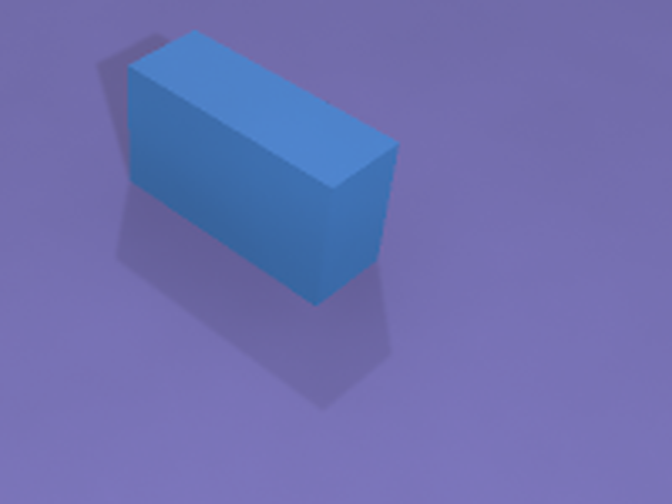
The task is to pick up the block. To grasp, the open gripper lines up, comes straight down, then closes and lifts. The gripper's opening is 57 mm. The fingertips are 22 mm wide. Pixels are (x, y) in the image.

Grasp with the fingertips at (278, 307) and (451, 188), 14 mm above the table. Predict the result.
It's held firmly, and lifts cleanly.
